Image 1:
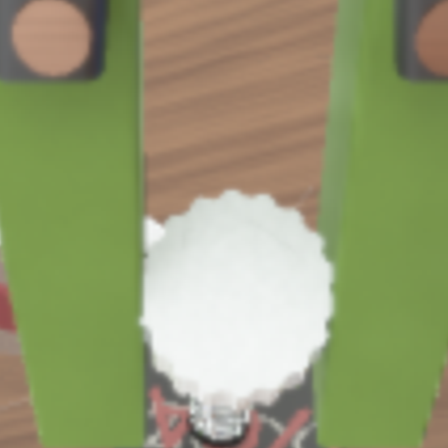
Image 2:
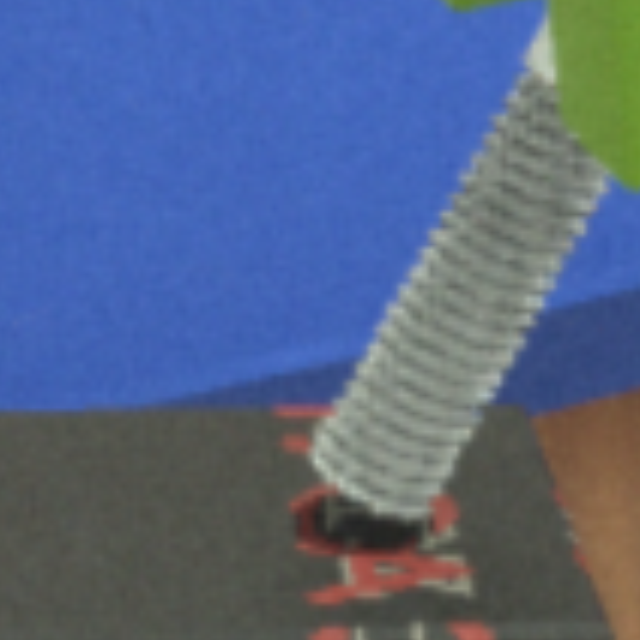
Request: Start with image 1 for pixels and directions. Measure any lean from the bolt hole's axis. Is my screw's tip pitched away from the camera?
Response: Yes.
